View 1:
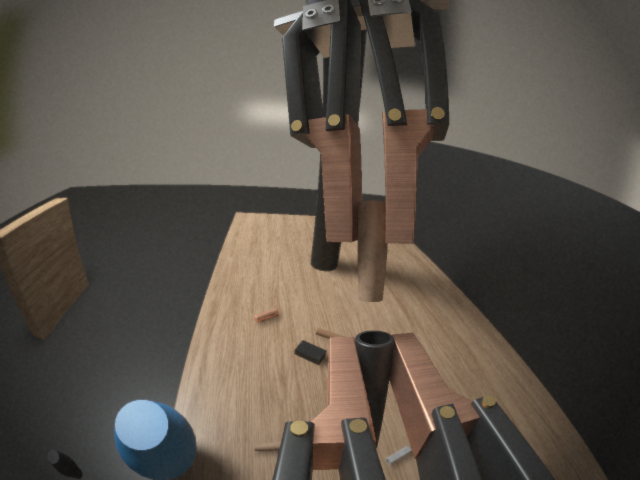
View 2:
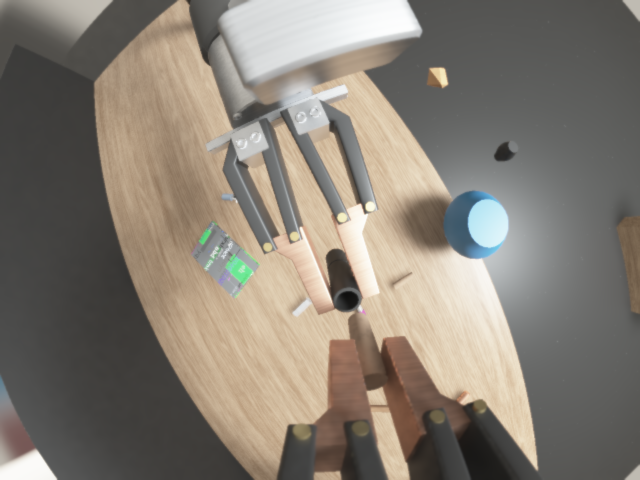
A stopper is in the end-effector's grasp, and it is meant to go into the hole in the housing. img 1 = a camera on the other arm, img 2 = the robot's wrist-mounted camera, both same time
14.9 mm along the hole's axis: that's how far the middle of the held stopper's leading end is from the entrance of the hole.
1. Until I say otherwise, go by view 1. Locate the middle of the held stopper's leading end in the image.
(370, 299)
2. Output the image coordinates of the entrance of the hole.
(374, 337)
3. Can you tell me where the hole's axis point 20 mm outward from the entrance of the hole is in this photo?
(377, 288)
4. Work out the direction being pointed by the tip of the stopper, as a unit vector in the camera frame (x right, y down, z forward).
[-0.04, 1.00, -0.06]
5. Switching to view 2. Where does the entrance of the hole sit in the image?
(347, 300)
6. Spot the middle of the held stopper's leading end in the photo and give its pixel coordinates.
(357, 320)
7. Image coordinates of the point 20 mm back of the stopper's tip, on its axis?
(364, 350)
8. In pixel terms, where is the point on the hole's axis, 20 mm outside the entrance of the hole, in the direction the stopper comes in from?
(353, 322)
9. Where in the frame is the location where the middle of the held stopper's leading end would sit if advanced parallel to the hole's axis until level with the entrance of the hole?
(353, 304)
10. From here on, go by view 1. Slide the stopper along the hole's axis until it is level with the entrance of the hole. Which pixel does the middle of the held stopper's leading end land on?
(368, 334)
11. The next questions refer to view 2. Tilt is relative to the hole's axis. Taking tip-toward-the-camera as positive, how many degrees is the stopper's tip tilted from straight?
6.6 degrees
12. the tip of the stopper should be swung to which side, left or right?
left
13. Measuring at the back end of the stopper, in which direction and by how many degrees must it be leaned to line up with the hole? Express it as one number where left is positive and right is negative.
-1.6°
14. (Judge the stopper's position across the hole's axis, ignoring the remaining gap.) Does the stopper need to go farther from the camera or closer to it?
Closer to the camera, by 3.1 mm.
